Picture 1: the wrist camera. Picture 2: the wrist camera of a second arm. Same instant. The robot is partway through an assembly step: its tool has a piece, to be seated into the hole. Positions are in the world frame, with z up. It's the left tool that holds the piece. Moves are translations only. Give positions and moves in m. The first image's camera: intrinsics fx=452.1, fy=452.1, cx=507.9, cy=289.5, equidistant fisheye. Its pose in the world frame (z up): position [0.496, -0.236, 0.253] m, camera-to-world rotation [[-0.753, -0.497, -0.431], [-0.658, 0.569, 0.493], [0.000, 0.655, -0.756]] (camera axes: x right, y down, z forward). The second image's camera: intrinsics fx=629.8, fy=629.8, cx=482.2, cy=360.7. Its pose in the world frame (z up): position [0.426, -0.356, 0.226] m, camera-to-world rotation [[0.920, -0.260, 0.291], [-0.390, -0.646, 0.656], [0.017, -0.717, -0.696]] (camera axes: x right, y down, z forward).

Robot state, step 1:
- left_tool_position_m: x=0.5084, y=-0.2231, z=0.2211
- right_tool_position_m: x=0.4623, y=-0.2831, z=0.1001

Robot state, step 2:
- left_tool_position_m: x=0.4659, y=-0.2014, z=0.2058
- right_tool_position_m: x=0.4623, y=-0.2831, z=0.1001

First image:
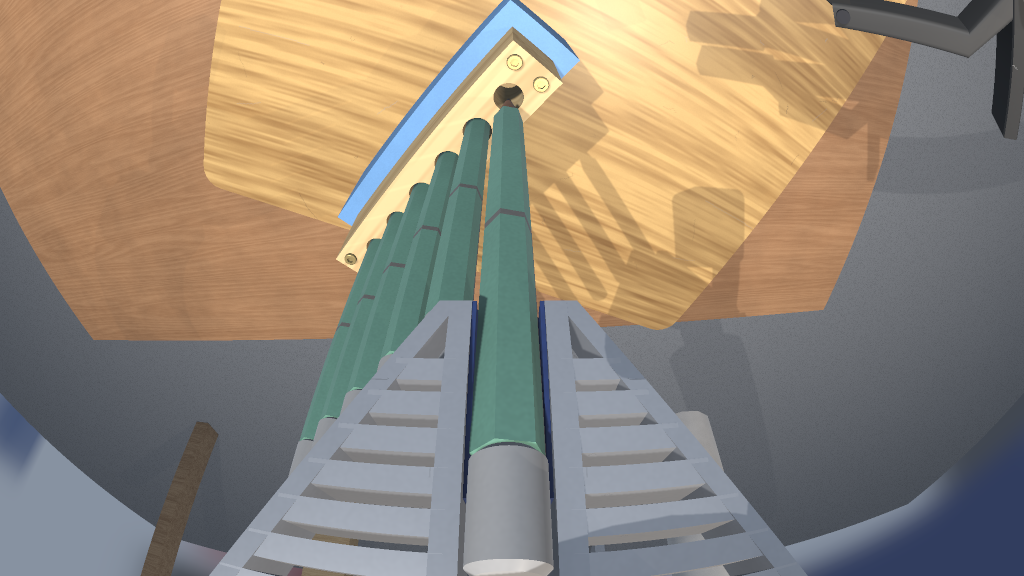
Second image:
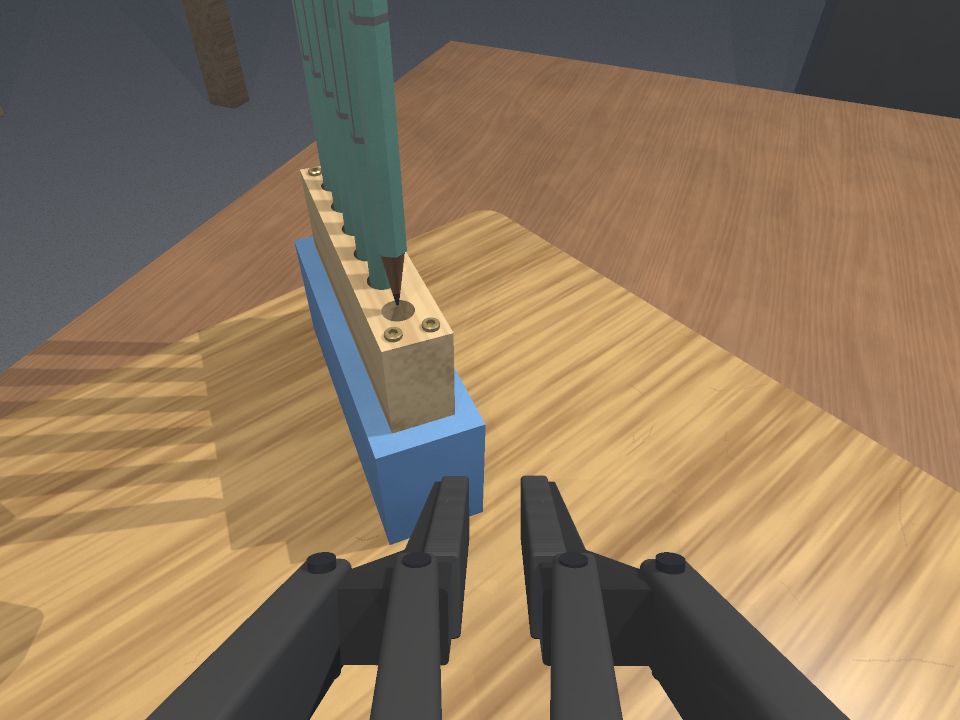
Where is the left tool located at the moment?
x=0.4659, y=-0.2014, z=0.2058
